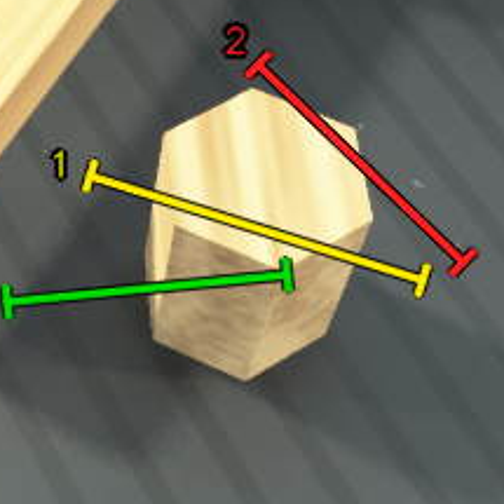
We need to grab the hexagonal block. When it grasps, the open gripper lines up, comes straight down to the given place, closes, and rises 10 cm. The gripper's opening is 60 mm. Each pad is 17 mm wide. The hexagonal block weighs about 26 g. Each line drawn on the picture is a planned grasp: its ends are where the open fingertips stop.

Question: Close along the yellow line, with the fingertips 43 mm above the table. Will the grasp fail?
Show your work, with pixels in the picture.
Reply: Open fingertips: (90, 176) and (422, 280)
Way in: clear.
Between the pads: nothing. They close 3 mm short of it.
Answer: Yes.
